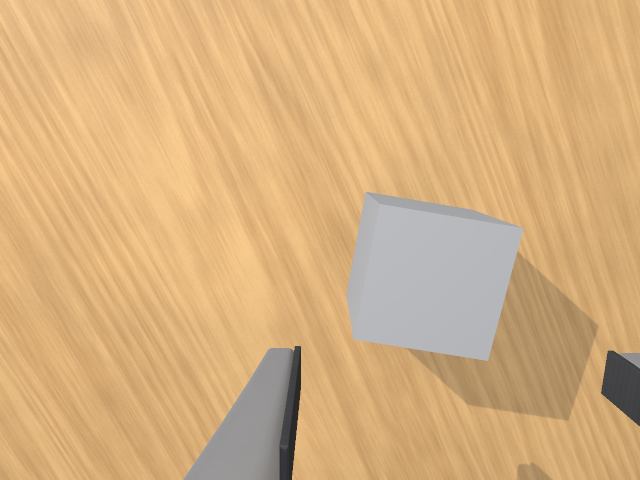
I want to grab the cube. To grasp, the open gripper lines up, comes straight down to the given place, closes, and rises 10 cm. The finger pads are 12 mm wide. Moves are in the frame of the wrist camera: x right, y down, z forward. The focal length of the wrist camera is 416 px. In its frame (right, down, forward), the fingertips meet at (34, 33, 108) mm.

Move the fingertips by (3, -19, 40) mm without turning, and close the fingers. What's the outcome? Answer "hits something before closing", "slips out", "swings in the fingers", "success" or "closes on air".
success

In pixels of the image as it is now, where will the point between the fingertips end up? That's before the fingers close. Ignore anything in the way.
(424, 281)

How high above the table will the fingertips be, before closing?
45 mm

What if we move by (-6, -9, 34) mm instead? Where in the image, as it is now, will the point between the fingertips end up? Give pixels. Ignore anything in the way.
(401, 311)

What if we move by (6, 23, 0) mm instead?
(475, 458)
